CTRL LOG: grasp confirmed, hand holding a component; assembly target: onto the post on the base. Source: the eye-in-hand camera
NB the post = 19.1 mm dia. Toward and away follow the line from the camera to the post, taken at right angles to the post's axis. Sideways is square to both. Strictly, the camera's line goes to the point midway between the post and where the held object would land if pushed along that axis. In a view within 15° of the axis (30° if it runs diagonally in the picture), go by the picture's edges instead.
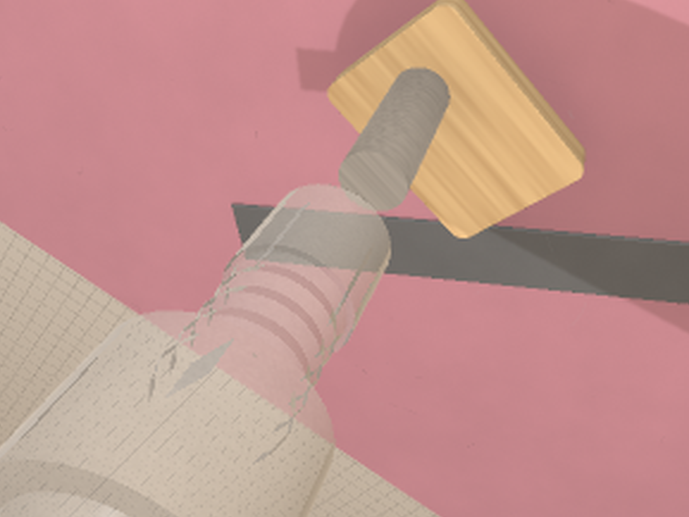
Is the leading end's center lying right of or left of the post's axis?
Left
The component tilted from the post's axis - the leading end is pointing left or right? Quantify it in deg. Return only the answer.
Right, 3°
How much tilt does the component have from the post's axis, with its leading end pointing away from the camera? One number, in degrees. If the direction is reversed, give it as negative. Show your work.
If it were straight, the component would be seen about 45° from end-on
It's seen about 41° from end-on
Its tail end leans 45 - 41 = 4° towards the camera, so its leading end points away from the camera
Answer: 4
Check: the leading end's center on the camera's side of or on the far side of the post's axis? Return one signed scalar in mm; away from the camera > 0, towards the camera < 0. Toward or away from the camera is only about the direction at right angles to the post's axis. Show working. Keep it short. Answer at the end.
Leading end at (332, 237), post at (372, 182)
Gap along the axis ≈ 27.8 mm
Pushed straight on, it lands at (370, 169)
Its miss has a component of 9.9 px towards the camera
Scale that way ≈ 2.95 px/mm
Offset = 9.9 / 2.95 = 3.4 mm
Answer: -3.4
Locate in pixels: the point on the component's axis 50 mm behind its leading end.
(217, 407)
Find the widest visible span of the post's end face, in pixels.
72 px
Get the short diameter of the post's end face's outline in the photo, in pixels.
55 px
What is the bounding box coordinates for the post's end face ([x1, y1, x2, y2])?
[338, 151, 407, 210]
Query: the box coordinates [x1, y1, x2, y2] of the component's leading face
[274, 183, 391, 287]
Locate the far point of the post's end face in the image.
(359, 205)
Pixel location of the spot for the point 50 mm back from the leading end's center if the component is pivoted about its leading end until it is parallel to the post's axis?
(223, 426)
